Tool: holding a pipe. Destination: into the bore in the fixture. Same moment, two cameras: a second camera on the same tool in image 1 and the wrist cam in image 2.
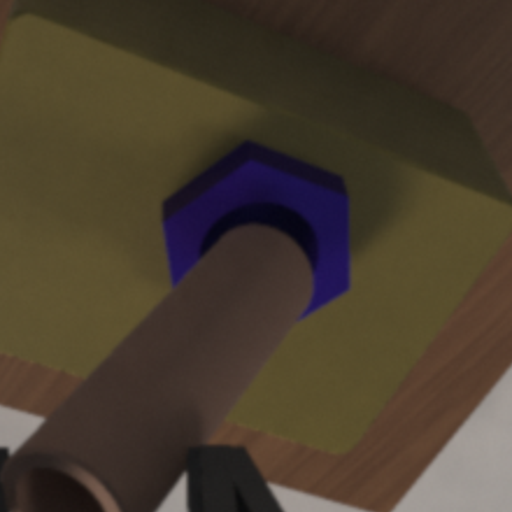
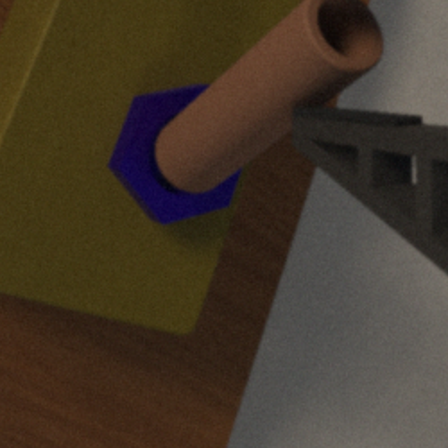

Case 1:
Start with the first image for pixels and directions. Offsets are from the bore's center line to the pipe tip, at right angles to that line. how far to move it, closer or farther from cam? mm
closer, 1.0 mm
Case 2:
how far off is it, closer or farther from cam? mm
farther, 1.0 mm
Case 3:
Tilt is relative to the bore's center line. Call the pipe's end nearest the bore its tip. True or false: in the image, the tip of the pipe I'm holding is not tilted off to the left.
True
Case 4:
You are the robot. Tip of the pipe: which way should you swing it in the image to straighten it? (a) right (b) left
b
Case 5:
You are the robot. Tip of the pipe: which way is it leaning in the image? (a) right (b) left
a
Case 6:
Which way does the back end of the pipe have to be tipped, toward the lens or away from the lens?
Away from the lens
